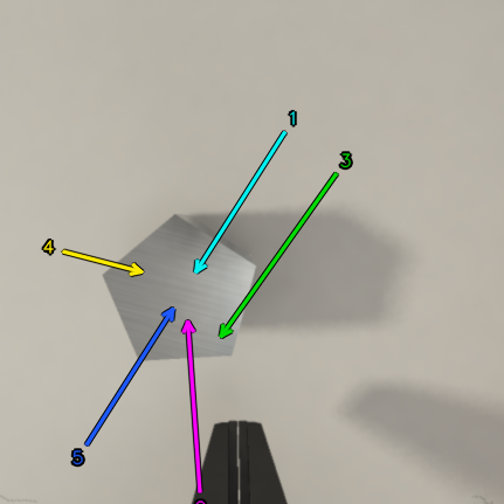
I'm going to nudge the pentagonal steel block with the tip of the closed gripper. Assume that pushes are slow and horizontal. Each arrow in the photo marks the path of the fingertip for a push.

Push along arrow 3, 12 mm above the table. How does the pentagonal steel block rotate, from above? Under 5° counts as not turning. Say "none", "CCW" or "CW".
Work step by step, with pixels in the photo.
The push goes from (336, 174) to (221, 335).
In the photo, it goes mostly down.
The center of mass is at (187, 285).
The push's line passes right of the center of mass.
Pushing down, right of the center of mass, turns it clockwise.
Answer: CW
